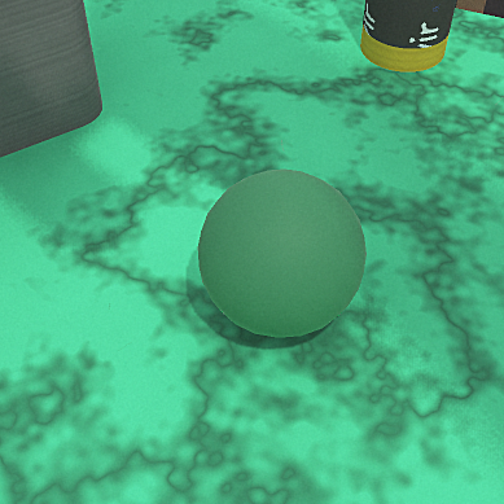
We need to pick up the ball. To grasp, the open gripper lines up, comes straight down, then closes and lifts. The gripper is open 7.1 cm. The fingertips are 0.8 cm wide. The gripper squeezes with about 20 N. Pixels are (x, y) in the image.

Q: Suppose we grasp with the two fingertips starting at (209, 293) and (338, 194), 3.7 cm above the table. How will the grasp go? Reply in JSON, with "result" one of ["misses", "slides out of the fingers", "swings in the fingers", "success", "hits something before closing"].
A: {"result": "success"}
